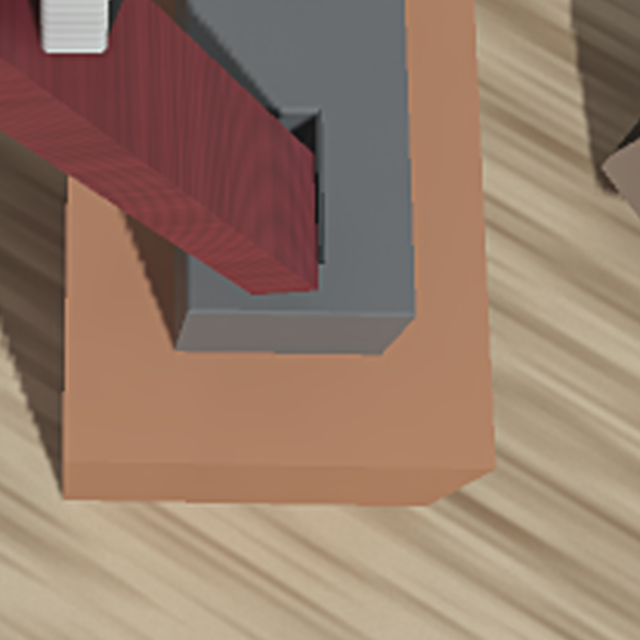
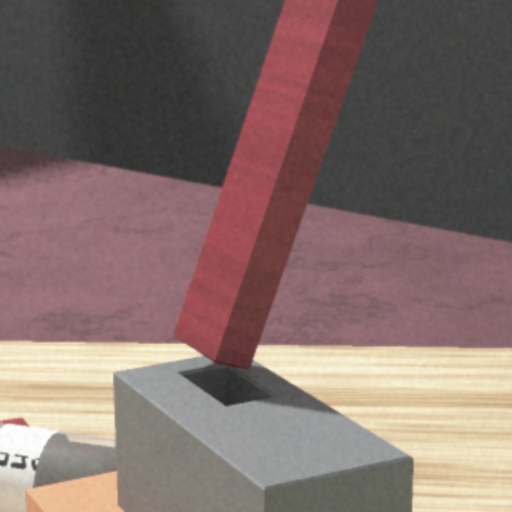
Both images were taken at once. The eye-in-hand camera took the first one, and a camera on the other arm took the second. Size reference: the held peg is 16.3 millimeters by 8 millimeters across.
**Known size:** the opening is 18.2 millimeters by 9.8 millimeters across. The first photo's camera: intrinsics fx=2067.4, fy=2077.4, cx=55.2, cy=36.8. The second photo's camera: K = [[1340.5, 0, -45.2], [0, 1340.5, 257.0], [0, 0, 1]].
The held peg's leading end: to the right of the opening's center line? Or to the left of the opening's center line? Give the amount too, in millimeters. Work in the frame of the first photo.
0.1 mm right
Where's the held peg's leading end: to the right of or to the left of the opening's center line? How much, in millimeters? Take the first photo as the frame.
0.1 mm right
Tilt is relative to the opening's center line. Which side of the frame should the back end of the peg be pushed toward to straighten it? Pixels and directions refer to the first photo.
Right
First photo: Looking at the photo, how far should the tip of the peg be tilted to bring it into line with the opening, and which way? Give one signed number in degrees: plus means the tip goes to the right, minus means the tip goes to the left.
-21°
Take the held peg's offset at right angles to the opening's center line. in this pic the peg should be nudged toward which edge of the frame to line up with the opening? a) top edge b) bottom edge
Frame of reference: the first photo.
a
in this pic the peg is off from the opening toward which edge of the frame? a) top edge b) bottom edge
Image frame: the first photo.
b
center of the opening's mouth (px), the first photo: [278, 183]
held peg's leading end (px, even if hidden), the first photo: [284, 225]
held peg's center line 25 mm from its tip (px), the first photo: [222, 175]
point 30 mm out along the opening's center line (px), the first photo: [306, 117]
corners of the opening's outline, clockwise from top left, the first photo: [237, 110], [317, 112], [320, 258], [238, 257]
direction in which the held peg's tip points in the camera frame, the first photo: [0.37, 0.29, 0.88]
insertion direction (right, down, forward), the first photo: [0.00, 0.31, 0.95]
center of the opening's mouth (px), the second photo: [226, 383]
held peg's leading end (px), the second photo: [209, 353]
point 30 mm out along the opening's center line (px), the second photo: [225, 229]
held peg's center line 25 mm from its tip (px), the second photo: [252, 229]
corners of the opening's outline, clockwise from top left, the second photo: [181, 372], [226, 364], [275, 395], [227, 404]
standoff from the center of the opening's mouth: 4.1 mm
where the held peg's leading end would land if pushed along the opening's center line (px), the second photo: [210, 373]
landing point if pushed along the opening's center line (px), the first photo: [281, 233]
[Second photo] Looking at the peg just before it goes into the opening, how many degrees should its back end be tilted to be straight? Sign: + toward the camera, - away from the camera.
+10°
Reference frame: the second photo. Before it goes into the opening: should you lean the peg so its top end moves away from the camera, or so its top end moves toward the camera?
toward
